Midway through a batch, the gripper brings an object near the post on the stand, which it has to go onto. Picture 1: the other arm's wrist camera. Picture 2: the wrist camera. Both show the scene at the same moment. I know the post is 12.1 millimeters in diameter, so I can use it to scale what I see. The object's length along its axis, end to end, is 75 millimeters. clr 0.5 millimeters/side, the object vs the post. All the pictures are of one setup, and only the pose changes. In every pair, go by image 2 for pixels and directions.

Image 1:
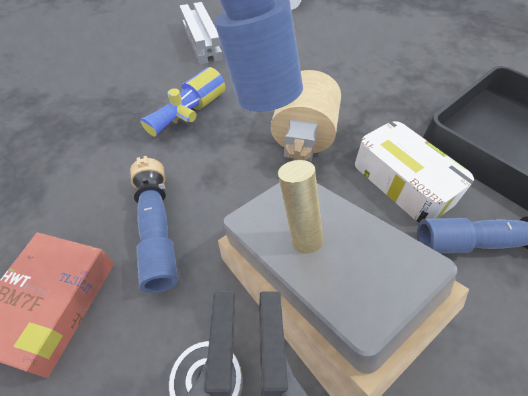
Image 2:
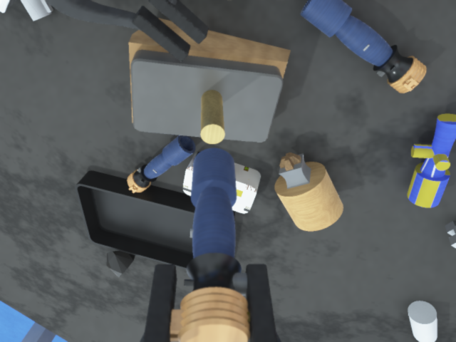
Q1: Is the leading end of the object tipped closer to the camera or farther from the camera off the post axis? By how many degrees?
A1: 3 deg farther

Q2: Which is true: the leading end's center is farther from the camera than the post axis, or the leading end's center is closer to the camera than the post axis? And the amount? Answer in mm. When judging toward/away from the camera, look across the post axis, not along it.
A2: 4.8 mm closer

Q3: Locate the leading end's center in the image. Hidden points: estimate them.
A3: (213, 164)

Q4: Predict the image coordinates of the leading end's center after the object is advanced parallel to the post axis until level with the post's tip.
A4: (212, 126)

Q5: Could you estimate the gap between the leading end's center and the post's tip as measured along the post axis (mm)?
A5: 28.6

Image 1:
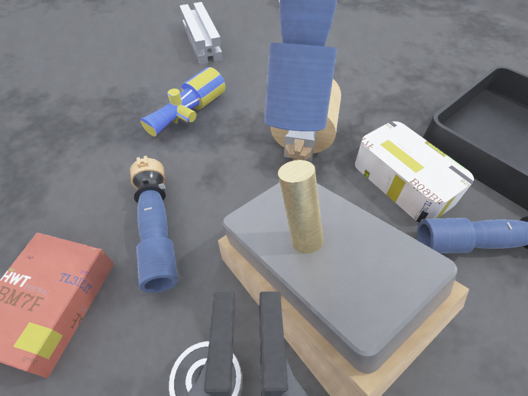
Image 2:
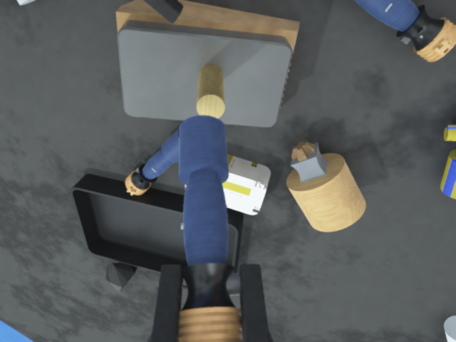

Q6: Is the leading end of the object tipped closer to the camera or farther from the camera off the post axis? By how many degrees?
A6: 22 deg closer

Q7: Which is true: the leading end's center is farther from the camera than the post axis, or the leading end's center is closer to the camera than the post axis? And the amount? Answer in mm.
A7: 0.3 mm closer

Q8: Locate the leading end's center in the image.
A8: (202, 129)

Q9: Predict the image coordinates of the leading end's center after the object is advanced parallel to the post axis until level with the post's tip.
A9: (203, 106)

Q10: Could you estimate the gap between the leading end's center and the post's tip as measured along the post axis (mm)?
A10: 18.1
